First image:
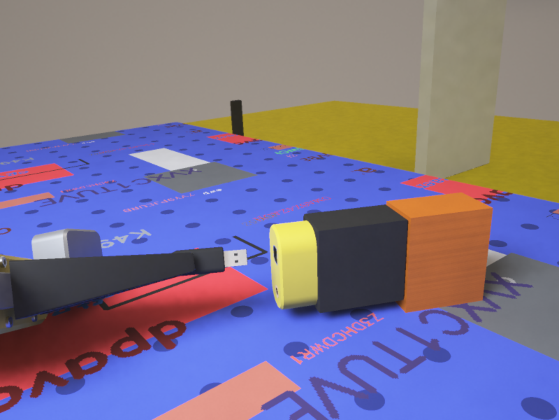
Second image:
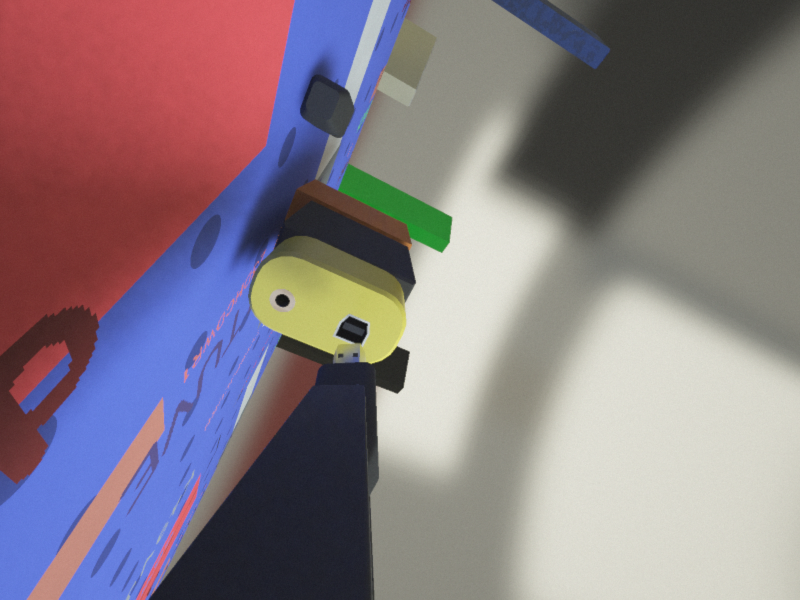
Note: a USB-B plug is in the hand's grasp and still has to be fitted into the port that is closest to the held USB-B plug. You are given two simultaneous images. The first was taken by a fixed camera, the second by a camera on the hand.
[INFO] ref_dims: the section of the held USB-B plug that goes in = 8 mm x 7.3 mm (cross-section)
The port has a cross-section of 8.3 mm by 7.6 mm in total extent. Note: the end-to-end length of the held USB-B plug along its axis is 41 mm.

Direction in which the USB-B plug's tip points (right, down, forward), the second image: [-0.08, -0.40, 0.91]
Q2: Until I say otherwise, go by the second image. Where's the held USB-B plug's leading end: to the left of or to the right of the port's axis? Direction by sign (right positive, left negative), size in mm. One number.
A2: 0.2
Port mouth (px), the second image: (353, 330)
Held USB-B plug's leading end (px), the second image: (350, 355)
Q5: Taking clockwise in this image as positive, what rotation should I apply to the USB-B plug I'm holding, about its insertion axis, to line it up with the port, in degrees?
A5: +27°
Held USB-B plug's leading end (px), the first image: (246, 257)
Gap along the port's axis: 15.3 mm
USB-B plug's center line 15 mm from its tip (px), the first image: (217, 260)
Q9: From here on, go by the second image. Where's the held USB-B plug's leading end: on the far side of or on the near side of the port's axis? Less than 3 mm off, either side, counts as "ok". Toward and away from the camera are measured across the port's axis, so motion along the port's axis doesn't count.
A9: ok
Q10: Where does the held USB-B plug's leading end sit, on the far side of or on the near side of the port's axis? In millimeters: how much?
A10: 0.6 mm to the near side
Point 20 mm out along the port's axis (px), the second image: (347, 367)
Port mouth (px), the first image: (275, 254)
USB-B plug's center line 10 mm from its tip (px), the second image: (348, 378)
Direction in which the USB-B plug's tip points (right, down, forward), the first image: [0.98, -0.07, 0.20]
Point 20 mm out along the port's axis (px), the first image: (237, 259)
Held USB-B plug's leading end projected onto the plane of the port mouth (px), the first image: (275, 253)
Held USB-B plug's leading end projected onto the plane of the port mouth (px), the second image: (354, 328)
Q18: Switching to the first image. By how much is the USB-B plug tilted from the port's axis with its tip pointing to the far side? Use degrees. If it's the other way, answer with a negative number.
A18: 1
